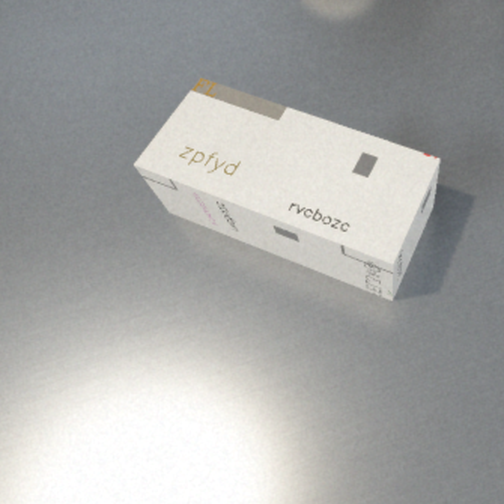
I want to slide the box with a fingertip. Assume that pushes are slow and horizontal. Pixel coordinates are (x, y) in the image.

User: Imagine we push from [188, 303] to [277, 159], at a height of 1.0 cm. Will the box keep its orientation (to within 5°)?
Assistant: No
